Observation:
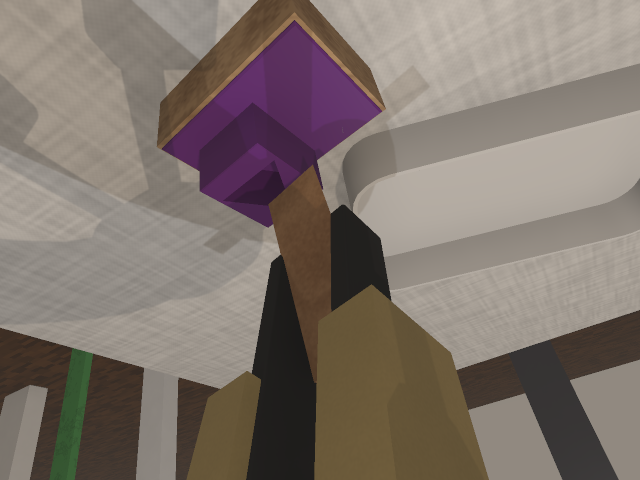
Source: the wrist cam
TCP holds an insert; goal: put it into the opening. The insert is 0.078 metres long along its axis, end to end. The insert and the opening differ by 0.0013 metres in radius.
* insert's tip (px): (302, 192)
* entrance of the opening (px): (263, 190)
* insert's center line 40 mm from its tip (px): (327, 268)
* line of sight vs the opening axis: 47°
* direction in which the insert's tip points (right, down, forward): [-0.24, -0.74, 0.62]
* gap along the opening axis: 2.6 mm
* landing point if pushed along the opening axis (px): (301, 188)
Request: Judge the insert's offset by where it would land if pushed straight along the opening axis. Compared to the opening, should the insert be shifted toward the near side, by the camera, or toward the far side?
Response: Toward the near side, 1.7 mm.
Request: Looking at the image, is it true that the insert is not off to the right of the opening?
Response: No
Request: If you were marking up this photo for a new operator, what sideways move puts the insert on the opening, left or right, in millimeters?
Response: Left, 15.8 mm
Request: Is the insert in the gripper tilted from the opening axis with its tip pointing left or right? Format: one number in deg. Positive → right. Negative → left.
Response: -5
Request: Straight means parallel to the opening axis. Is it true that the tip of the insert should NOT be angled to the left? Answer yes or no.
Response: yes
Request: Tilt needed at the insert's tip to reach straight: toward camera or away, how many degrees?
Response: Toward, 4°
